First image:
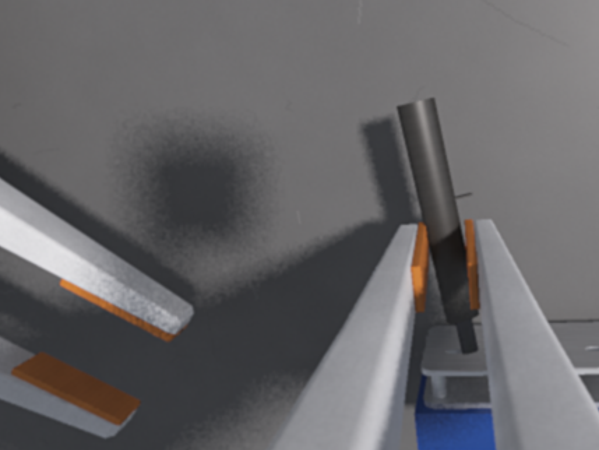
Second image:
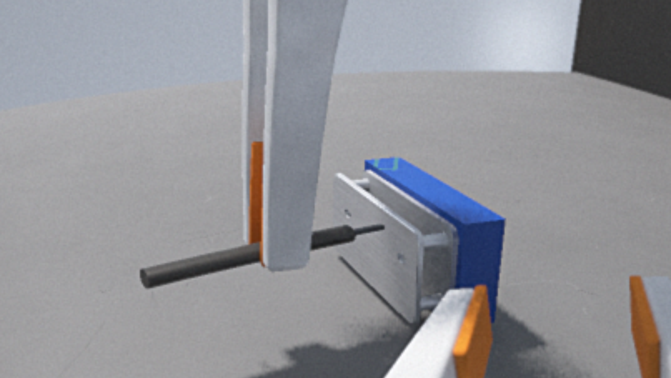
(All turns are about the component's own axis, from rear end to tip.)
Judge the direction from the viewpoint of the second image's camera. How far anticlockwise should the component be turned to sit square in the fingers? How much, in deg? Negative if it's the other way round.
-11.3
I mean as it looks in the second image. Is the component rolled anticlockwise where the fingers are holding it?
yes
